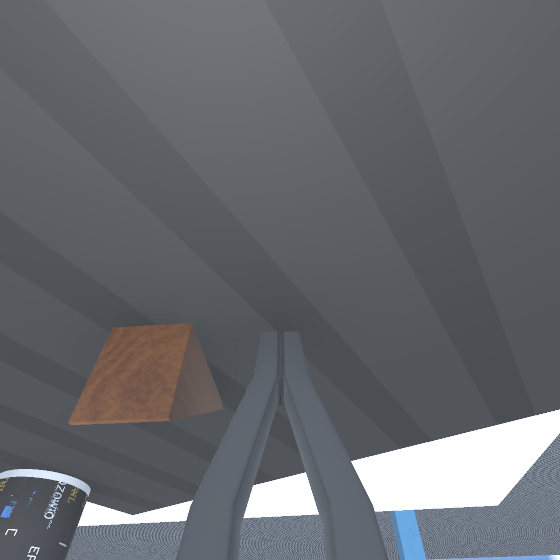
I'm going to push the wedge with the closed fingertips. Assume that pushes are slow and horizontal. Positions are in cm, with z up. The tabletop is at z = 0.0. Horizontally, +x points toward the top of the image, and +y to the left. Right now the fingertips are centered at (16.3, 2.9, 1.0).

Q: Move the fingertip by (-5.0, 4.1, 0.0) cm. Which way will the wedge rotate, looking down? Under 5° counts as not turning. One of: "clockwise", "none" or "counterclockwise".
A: clockwise

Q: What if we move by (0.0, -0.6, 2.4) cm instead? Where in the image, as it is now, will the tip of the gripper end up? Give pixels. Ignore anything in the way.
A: (297, 402)
